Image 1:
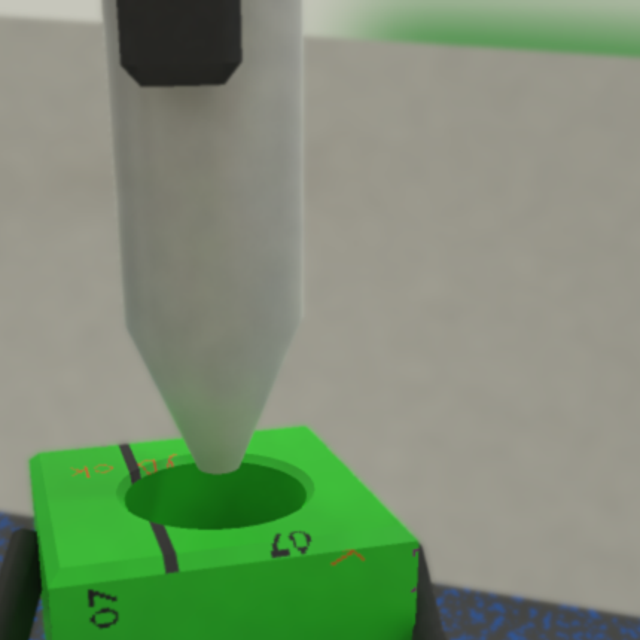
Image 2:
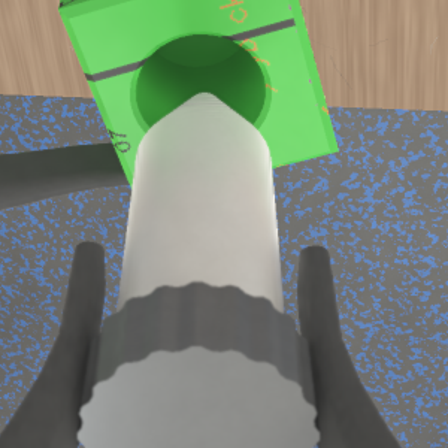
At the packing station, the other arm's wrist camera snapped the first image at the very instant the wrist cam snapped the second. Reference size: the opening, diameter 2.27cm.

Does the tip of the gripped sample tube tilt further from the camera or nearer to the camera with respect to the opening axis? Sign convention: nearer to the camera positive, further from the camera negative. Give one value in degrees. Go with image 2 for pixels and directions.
0
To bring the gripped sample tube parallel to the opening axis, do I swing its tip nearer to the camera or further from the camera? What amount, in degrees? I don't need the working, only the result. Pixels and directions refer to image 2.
0 deg
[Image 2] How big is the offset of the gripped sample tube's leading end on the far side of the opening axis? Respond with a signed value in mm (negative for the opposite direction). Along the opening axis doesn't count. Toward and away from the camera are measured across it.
0
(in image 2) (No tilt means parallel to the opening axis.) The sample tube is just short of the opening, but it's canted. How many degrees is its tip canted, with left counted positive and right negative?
-2°
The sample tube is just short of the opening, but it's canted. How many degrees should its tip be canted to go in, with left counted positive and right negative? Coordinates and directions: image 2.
+2°
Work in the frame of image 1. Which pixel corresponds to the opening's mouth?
(215, 487)
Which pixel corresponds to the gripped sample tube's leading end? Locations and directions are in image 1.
(218, 465)
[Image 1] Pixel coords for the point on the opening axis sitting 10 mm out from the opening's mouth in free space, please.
(213, 411)
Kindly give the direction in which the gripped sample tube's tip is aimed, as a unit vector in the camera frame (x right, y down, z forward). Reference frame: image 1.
[0.03, 0.93, 0.37]
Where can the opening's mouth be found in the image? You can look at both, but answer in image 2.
(200, 96)
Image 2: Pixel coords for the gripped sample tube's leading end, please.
(204, 106)
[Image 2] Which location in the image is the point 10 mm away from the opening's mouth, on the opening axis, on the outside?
(202, 125)
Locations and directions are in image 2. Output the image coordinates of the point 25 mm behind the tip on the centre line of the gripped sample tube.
(202, 188)
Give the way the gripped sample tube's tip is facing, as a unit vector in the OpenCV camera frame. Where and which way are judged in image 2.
[0.02, -0.53, 0.85]
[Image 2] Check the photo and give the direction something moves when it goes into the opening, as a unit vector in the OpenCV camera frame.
[-0.02, -0.53, 0.85]
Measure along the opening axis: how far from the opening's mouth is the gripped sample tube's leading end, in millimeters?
3 mm
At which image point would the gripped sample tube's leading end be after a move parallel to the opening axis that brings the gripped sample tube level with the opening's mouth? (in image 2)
(203, 98)
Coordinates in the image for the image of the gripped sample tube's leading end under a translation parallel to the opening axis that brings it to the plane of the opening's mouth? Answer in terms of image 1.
(219, 485)
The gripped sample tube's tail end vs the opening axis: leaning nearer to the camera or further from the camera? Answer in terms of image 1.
nearer
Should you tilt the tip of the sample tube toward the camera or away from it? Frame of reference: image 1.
toward
